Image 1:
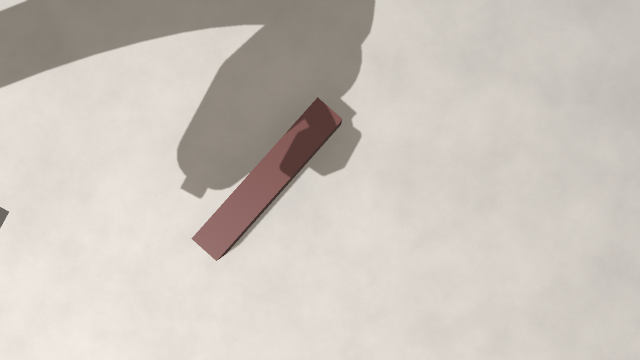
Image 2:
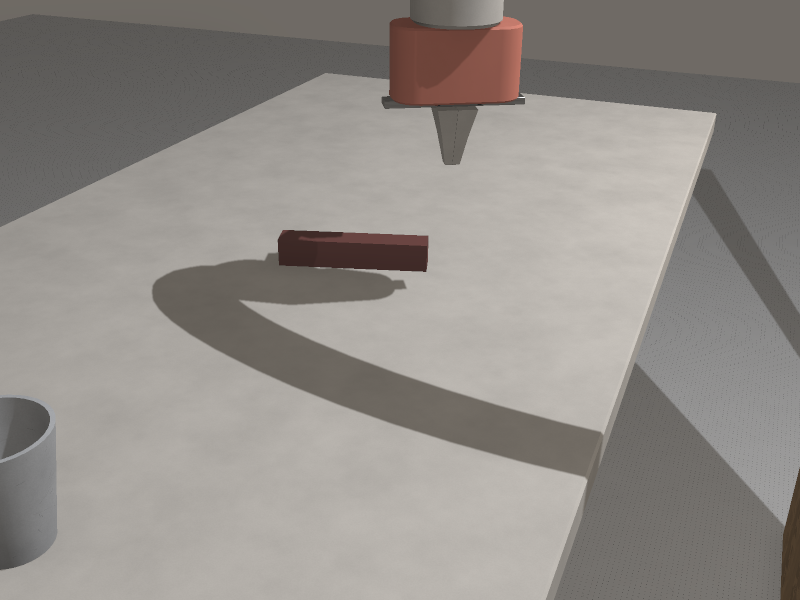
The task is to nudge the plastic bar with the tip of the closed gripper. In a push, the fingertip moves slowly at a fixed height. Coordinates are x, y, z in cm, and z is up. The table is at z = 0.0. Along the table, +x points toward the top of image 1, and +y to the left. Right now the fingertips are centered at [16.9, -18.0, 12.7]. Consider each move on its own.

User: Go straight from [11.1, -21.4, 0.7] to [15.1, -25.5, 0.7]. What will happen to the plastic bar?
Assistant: It slides along with almost no turn.

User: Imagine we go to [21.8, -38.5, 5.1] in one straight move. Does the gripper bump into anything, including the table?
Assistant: No

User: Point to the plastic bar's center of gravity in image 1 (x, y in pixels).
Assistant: [269, 179]

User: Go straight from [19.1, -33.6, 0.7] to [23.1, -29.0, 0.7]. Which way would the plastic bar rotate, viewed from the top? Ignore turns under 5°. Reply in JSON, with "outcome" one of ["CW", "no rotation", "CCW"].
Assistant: {"outcome": "CCW"}

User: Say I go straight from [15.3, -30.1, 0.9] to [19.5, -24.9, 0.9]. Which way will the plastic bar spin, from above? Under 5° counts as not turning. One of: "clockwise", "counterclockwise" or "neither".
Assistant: clockwise

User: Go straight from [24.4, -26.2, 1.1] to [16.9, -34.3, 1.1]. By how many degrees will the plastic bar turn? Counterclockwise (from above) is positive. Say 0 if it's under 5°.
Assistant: -50

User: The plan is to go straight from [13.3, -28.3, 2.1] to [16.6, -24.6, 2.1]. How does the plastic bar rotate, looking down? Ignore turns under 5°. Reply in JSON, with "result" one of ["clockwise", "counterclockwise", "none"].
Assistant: {"result": "clockwise"}

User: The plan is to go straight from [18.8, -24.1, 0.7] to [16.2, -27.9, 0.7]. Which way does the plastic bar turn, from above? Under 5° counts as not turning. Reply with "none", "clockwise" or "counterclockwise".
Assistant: counterclockwise

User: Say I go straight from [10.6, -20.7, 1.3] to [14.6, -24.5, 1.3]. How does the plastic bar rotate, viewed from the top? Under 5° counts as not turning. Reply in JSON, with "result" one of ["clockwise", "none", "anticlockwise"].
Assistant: {"result": "none"}

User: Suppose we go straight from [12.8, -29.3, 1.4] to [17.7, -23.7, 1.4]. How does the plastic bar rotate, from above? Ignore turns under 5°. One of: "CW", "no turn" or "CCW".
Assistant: CW

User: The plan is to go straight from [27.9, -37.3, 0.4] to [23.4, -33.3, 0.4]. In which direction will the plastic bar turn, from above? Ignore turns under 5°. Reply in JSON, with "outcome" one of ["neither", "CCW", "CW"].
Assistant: {"outcome": "neither"}

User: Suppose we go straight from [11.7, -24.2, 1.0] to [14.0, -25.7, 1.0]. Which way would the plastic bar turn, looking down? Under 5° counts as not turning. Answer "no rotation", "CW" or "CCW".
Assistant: no rotation
